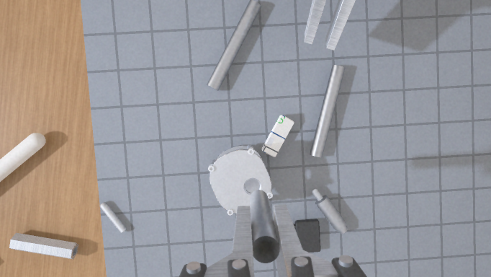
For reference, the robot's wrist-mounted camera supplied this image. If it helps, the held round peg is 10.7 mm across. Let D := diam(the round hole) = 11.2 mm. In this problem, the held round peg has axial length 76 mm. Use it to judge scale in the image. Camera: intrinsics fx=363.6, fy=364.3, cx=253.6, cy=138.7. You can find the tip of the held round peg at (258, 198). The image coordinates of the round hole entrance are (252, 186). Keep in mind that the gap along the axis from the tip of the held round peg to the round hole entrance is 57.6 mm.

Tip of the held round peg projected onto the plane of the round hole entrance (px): (254, 180)
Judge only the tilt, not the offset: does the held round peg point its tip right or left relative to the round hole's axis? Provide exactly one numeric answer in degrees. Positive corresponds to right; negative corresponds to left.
1
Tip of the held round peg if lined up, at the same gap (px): (255, 206)
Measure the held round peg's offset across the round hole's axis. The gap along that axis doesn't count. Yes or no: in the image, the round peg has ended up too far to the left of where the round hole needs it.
No
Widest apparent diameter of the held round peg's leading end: 18 px
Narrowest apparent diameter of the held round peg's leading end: 18 px
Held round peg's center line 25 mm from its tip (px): (260, 211)
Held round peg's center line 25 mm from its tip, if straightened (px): (261, 210)
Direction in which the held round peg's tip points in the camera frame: [-0.02, -0.09, 1.00]
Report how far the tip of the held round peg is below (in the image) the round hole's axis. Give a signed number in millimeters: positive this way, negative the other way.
-4.7
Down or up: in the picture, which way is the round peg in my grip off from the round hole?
up
